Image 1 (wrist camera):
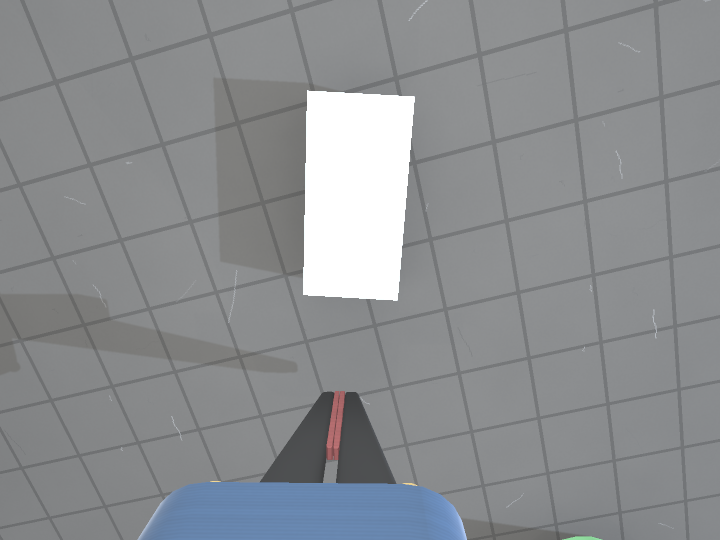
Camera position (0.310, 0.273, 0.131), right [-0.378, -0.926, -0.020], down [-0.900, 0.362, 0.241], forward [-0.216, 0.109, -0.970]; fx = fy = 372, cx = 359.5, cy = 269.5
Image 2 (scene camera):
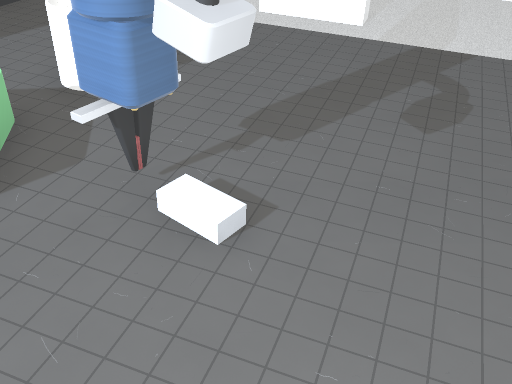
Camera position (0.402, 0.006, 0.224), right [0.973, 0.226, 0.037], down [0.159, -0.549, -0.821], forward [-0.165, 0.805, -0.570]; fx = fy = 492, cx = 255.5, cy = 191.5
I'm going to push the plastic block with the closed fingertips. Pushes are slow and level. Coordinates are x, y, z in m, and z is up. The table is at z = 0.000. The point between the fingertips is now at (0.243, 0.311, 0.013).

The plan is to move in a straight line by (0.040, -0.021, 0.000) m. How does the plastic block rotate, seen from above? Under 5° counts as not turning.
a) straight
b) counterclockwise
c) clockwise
a
